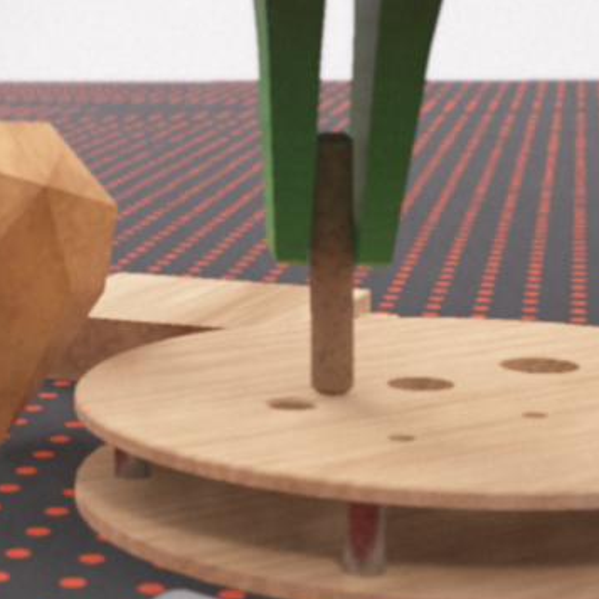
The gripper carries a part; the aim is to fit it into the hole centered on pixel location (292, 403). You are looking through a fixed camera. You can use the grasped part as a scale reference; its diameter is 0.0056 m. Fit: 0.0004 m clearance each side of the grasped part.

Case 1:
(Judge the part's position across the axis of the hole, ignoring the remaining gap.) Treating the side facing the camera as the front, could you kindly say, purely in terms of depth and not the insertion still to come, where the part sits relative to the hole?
Behind it
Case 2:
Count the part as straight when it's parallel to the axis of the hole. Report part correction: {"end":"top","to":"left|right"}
{"end":"top","to":"right"}
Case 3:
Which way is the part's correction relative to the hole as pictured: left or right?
Left
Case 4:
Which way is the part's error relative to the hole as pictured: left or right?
Right
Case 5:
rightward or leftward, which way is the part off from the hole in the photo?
rightward
